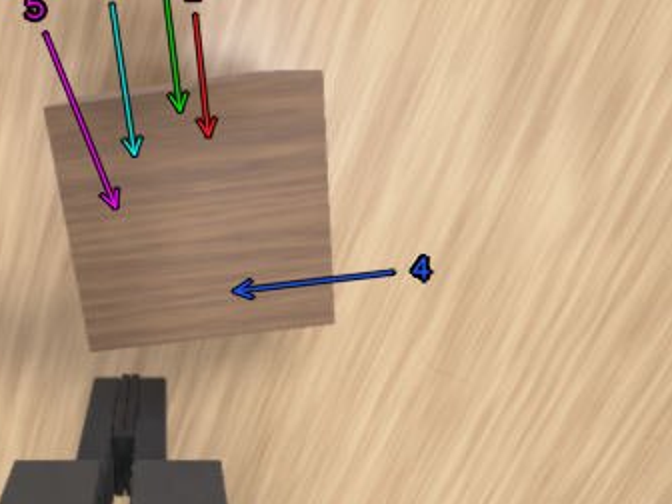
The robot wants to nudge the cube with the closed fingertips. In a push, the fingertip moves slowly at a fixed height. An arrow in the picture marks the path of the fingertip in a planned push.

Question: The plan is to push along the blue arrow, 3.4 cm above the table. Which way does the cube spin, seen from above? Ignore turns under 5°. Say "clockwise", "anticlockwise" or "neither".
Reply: clockwise
